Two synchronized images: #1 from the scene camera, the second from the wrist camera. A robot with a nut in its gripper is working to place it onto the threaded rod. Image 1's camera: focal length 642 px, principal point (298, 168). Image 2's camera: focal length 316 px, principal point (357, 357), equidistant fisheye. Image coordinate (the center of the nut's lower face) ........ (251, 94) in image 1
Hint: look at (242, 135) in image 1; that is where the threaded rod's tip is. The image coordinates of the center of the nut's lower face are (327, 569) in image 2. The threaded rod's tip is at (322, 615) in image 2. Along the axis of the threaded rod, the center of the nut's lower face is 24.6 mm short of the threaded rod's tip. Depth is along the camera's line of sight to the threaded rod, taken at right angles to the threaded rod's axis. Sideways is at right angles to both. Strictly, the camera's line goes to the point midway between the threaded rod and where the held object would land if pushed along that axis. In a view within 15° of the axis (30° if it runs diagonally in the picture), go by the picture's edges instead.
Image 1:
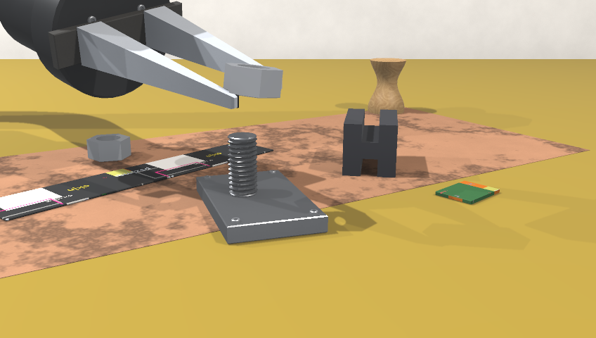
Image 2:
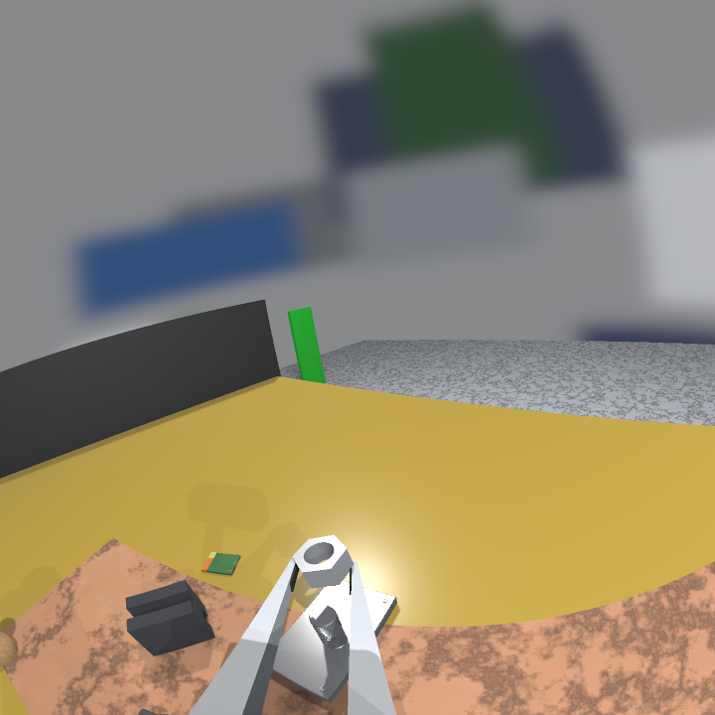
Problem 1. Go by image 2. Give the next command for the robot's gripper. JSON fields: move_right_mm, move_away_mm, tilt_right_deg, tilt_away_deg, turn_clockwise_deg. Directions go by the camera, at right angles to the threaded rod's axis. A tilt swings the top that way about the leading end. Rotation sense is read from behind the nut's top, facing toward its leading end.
{"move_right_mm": -12.7, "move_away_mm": -11.3, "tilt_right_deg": 5, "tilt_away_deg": -5, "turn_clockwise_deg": 0}
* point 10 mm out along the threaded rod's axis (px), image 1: (241, 116)
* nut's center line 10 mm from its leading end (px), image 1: (253, 73)
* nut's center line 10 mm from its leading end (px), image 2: (321, 557)
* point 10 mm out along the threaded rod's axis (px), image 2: (317, 606)
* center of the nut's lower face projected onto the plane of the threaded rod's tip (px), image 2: (337, 594)
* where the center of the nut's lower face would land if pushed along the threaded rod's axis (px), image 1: (252, 142)

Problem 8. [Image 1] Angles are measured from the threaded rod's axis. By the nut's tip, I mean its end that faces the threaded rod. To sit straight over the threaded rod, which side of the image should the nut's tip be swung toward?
Right

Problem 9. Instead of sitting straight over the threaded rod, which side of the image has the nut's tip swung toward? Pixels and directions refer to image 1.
Left
